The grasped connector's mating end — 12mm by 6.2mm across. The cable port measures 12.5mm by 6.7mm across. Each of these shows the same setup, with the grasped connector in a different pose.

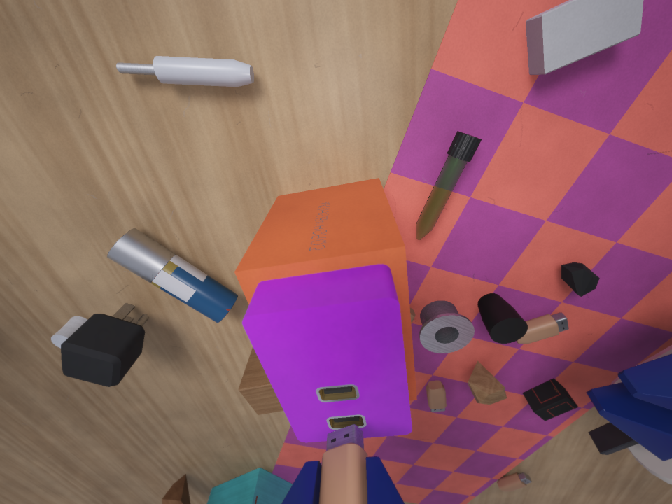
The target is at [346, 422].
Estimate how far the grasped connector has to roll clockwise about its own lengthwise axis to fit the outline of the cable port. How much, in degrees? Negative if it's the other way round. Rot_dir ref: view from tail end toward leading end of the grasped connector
+23
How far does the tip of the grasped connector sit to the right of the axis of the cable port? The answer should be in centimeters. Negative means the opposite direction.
-0.1
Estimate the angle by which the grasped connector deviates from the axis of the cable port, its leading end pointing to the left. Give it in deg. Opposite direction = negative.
-1
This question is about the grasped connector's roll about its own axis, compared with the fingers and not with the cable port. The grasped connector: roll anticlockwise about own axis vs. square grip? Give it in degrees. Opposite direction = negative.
+23
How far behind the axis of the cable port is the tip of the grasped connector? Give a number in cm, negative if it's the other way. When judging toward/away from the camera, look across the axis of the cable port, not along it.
-0.4
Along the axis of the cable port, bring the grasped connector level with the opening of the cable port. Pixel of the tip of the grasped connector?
[345, 416]
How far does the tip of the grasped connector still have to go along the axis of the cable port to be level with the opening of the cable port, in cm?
0.6 cm

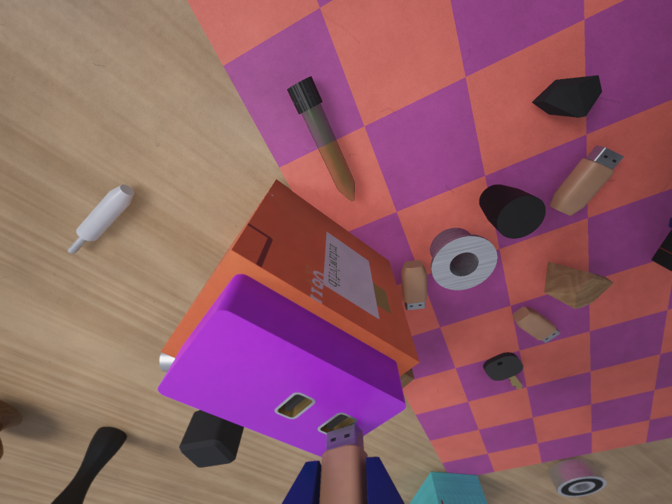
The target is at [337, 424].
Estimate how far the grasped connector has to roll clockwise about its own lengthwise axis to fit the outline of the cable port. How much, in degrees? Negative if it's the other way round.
-22
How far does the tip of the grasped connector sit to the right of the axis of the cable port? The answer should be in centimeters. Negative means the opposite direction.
+0.3
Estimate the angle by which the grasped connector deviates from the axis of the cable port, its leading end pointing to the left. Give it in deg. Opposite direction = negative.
-1
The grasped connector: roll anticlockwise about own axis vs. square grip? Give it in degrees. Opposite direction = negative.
+20
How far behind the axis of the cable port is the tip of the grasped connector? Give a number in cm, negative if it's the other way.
+0.2
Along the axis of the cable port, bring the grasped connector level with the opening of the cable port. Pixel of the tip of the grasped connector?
[344, 428]
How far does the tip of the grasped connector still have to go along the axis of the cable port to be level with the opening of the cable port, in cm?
0.1 cm

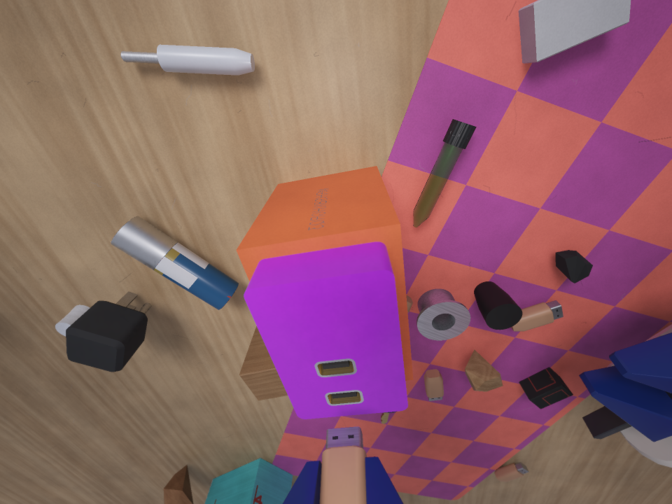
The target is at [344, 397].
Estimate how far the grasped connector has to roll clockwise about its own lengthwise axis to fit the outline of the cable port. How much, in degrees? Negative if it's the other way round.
0
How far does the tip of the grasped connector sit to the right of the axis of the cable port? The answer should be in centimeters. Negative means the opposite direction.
0.0
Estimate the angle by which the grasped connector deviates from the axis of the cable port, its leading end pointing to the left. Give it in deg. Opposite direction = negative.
0
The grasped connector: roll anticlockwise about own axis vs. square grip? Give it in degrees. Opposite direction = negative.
0
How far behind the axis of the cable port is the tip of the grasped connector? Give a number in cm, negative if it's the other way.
0.0
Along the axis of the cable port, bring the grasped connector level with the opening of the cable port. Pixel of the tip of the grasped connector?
[344, 397]
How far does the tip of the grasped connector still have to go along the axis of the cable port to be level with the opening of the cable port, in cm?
1.3 cm

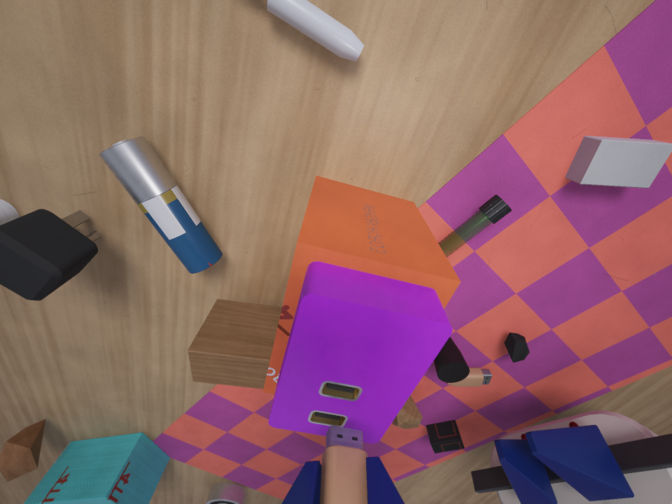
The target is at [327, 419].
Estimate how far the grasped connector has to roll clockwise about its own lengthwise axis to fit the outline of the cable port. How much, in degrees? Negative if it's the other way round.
-1
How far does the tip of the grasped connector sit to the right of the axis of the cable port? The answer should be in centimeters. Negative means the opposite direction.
+0.6
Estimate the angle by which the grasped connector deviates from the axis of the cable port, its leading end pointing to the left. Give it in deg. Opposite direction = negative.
0
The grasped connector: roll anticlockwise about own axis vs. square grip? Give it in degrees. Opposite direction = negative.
-27
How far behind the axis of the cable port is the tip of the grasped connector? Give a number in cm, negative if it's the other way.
-0.4
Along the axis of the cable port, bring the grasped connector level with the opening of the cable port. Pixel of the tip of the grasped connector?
[344, 413]
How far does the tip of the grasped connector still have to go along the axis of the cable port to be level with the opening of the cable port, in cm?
0.7 cm

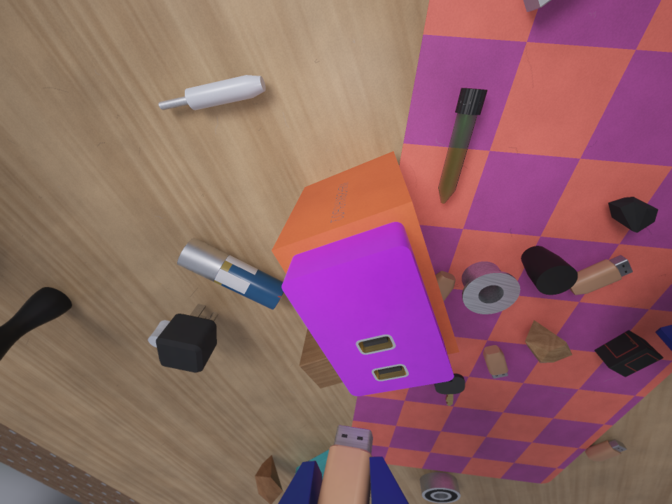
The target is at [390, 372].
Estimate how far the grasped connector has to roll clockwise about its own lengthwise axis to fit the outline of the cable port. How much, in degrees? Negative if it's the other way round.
-13
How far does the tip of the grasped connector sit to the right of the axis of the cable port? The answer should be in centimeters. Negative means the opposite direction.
-1.4
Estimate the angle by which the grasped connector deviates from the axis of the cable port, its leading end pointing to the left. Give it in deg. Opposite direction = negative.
-8
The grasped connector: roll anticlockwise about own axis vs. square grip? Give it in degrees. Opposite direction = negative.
0
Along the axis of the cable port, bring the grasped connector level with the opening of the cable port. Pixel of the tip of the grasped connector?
[356, 370]
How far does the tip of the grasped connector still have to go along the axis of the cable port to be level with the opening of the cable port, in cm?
2.4 cm

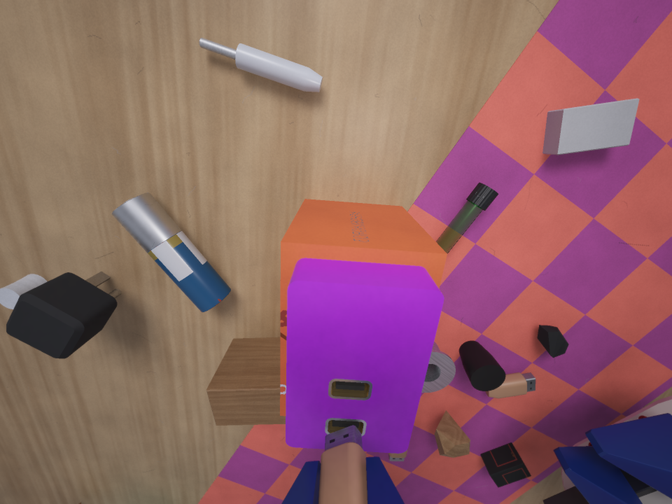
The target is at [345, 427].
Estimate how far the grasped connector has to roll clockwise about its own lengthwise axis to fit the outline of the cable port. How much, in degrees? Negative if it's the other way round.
+33
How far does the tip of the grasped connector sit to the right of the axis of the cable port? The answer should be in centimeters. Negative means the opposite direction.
-0.1
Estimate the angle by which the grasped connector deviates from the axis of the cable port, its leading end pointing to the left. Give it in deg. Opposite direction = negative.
0
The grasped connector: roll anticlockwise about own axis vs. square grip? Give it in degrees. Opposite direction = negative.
+18
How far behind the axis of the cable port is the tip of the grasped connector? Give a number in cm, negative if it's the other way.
+0.2
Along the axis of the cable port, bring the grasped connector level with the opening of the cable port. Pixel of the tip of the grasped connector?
[343, 430]
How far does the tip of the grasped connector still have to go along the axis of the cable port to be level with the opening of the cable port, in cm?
0.2 cm

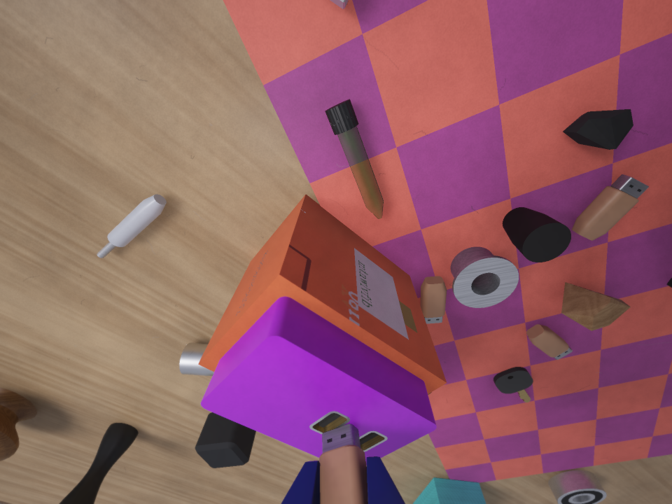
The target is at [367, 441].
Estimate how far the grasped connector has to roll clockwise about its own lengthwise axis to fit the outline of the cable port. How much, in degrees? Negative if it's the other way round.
-21
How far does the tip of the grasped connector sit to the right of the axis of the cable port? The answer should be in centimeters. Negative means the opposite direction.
-1.0
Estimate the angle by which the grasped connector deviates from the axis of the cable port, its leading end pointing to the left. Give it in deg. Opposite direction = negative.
+5
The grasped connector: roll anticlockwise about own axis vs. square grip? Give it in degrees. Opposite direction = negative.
+18
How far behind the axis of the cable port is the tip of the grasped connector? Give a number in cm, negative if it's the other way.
-0.8
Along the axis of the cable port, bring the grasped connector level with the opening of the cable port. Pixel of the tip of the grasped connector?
[340, 429]
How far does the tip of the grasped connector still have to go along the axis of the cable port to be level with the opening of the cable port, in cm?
0.1 cm

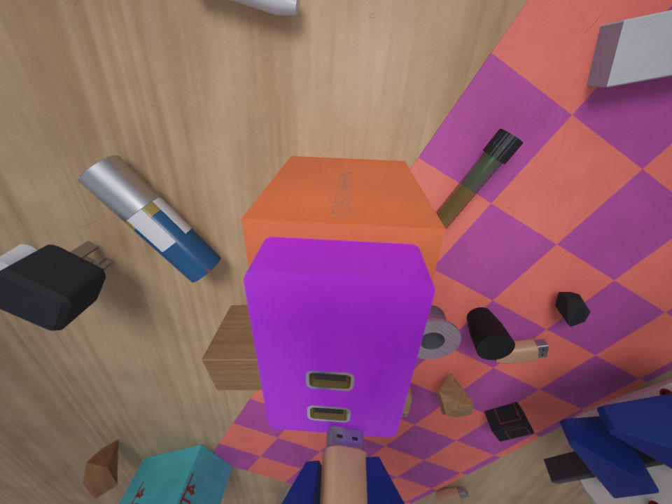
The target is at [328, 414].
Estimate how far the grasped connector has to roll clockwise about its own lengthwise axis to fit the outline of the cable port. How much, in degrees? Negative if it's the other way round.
-13
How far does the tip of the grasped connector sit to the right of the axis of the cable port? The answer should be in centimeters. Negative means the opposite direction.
+0.6
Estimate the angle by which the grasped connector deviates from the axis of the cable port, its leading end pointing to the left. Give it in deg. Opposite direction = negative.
+2
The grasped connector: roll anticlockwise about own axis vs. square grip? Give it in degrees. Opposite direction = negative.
-26
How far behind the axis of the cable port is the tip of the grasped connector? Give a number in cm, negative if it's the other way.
+1.0
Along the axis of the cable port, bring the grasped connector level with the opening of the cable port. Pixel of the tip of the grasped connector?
[344, 431]
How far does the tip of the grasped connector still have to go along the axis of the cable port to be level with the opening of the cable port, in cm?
0.0 cm
